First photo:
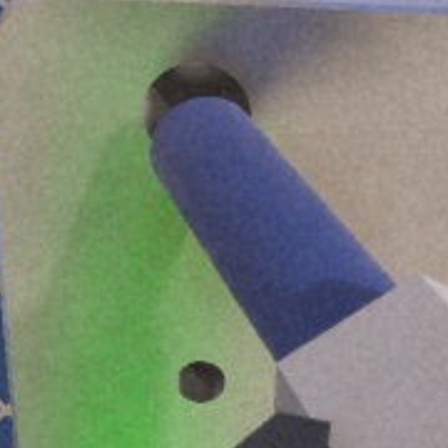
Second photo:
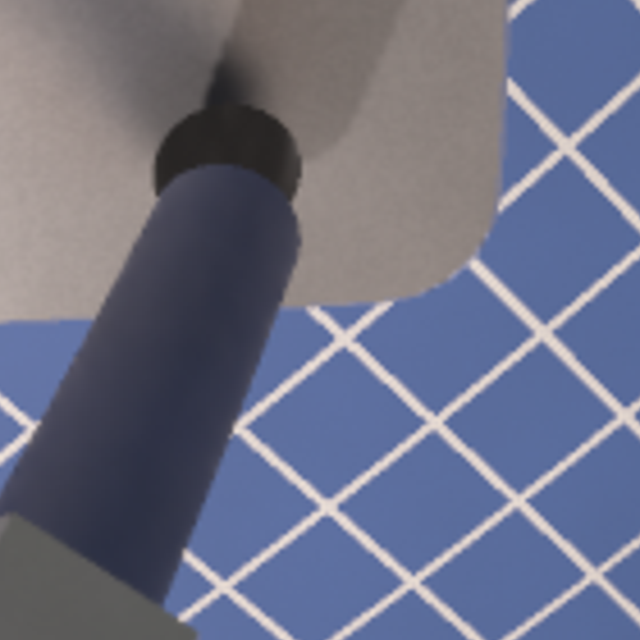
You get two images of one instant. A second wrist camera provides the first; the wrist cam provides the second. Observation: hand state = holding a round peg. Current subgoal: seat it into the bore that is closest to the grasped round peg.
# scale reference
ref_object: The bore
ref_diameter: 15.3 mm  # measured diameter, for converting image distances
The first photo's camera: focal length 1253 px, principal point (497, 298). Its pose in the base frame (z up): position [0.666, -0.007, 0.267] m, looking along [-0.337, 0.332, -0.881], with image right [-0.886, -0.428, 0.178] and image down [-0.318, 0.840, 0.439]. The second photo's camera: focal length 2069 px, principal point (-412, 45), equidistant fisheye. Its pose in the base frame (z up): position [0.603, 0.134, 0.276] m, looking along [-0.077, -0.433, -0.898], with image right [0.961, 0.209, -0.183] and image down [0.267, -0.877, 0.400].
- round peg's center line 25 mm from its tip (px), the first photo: (261, 224)
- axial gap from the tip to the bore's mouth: 13.6 mm
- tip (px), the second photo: (225, 234)
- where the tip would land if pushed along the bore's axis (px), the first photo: (207, 117)
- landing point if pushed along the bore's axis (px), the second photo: (213, 169)
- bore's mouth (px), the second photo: (227, 172)

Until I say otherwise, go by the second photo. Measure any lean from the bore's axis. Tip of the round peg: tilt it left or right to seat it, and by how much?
Left by 16.2°

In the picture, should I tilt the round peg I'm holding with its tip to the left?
Yes
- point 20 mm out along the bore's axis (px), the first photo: (192, 162)
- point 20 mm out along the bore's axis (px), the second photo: (246, 271)
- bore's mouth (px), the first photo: (197, 114)

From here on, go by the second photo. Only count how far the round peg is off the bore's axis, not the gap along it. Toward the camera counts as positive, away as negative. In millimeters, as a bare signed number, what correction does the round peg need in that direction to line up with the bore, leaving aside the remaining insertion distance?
-0.6

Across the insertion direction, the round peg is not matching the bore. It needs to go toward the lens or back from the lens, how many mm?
Back from the lens, 0.6 mm.

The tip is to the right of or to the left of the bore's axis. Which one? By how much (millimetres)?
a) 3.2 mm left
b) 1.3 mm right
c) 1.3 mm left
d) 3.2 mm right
c

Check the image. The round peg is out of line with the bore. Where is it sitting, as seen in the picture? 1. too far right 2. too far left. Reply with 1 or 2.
2
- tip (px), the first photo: (204, 149)

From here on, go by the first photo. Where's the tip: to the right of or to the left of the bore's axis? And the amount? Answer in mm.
1.5 mm right

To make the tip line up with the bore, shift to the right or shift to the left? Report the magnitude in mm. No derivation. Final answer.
1.5 mm left
